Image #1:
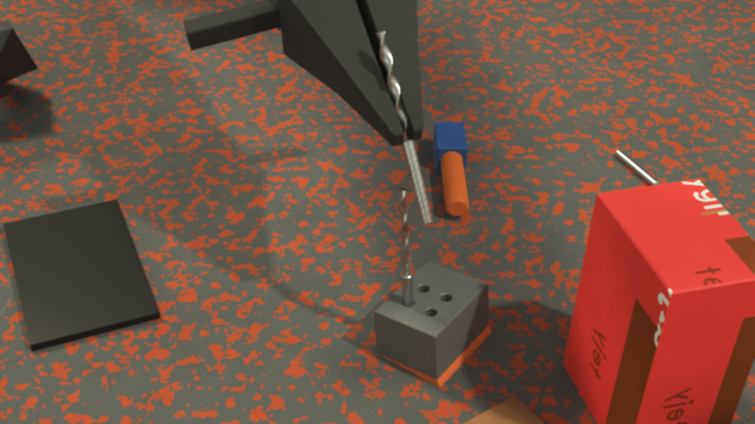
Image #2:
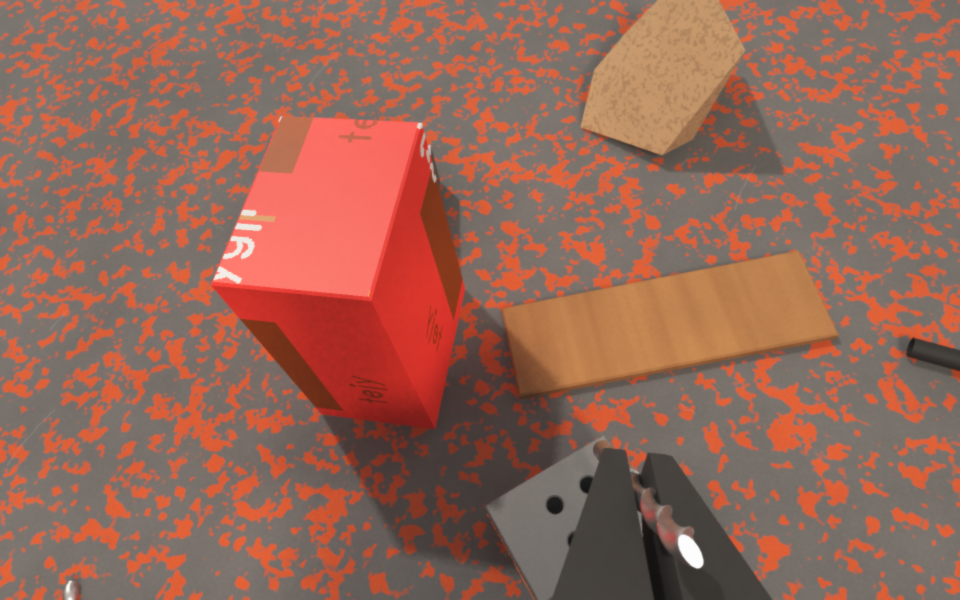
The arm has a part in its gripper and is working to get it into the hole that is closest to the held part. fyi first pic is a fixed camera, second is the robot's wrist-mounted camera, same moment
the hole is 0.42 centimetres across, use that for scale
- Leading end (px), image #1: [427, 223]
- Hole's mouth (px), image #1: [431, 311]
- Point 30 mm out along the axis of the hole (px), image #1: [428, 241]
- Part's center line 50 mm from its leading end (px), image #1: [390, 74]
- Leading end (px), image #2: [602, 449]
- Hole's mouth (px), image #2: [588, 484]
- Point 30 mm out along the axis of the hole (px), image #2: [598, 458]
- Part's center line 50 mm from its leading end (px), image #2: [661, 517]
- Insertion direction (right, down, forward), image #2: [0.07, 0.42, 0.90]
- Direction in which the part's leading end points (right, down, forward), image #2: [0.02, 0.04, 1.00]
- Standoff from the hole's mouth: 37.6 mm
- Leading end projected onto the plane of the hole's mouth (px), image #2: [588, 484]
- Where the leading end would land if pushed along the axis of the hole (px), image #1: [431, 311]
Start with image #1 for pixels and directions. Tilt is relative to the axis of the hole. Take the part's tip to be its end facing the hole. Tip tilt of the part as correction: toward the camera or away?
As correction, the tip should be tilted 20° away from the camera.
